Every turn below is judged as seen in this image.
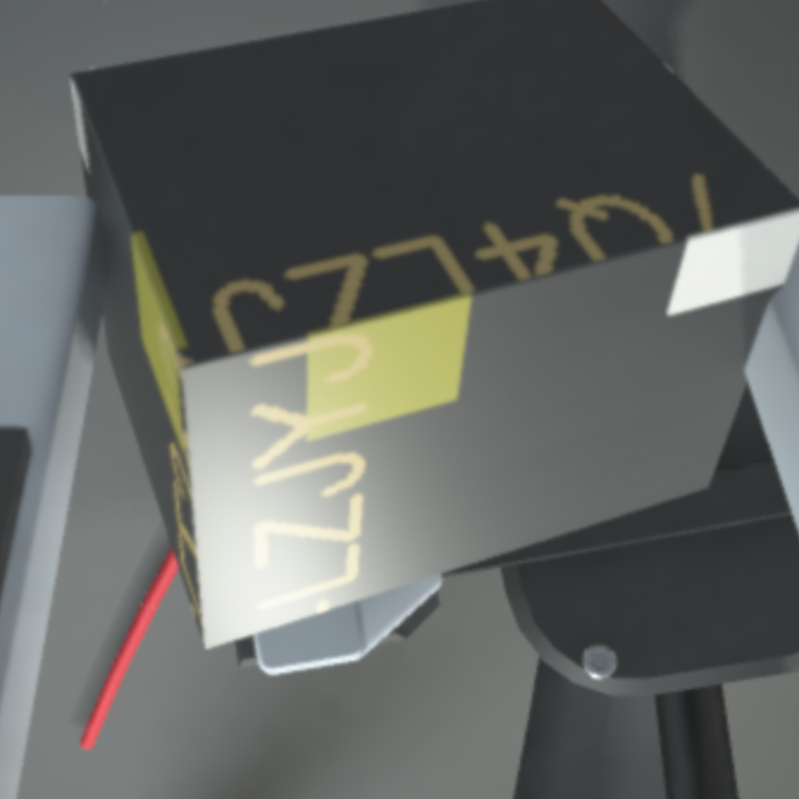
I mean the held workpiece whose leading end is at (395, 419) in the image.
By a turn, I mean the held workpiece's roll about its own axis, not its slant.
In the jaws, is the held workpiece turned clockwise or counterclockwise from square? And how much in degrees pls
20 degrees counterclockwise

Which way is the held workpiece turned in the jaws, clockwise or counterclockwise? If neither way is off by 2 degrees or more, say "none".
Counterclockwise
